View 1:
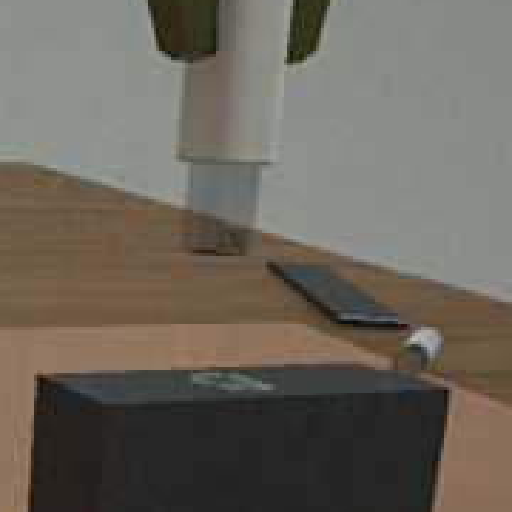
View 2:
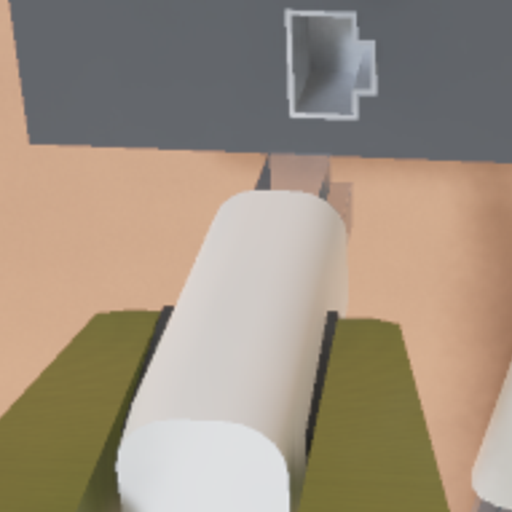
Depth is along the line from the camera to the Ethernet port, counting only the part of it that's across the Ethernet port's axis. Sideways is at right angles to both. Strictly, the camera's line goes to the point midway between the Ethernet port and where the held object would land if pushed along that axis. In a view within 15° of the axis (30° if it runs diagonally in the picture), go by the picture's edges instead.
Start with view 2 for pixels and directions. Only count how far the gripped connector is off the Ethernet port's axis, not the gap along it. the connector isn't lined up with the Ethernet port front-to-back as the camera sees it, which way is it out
back, away from the camera
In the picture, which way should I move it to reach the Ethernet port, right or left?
left
